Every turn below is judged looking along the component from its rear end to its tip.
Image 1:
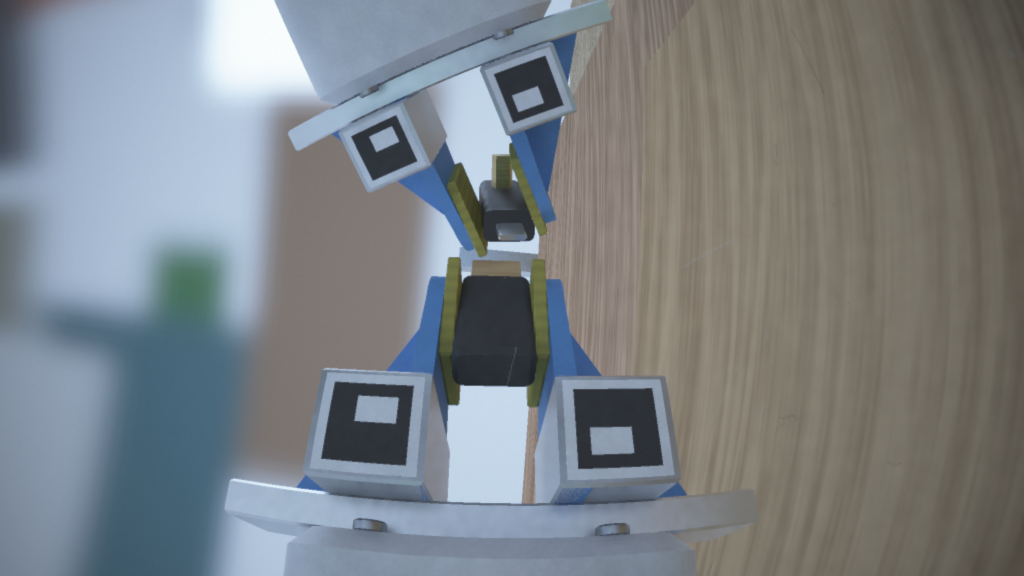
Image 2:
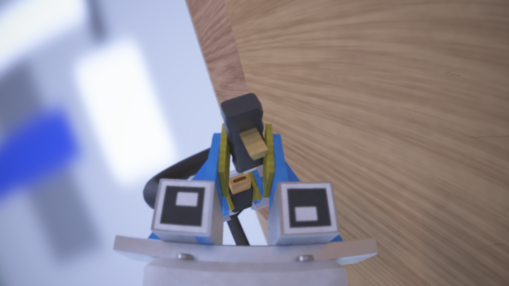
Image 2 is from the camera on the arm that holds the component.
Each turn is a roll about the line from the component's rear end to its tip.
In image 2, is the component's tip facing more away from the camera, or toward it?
away

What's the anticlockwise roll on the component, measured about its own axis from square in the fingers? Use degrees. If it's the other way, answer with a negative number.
22.5

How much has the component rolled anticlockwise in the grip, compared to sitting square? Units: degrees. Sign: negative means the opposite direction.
22.5
